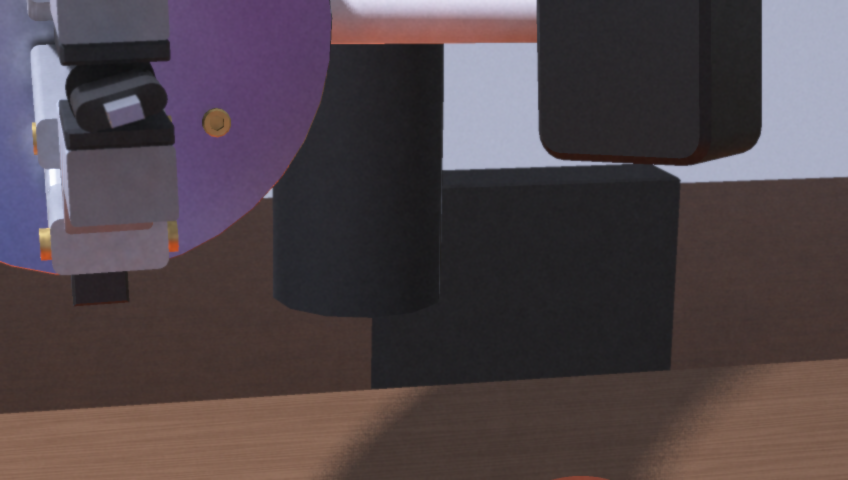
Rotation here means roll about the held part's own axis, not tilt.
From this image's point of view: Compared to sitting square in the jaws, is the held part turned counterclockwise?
Yes
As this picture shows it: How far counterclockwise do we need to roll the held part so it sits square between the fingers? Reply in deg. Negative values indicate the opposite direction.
-14
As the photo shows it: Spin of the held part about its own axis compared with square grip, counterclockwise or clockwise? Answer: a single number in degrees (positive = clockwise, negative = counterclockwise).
-14
